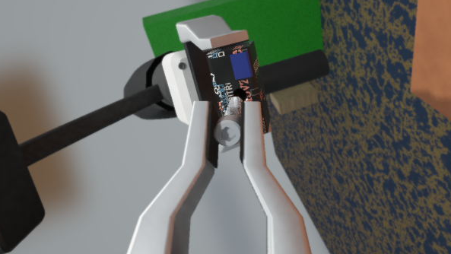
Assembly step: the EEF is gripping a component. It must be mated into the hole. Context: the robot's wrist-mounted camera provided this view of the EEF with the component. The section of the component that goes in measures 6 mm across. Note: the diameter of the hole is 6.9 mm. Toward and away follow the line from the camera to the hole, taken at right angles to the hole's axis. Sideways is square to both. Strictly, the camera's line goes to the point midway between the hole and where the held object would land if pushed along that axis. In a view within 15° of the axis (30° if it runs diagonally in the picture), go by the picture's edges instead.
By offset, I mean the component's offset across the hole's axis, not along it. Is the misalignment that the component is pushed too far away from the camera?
No

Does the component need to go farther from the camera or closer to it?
Farther from the camera, by 4 mm.

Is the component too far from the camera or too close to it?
Too close to the camera, by 4 mm.

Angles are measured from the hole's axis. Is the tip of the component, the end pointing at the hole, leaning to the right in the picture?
No
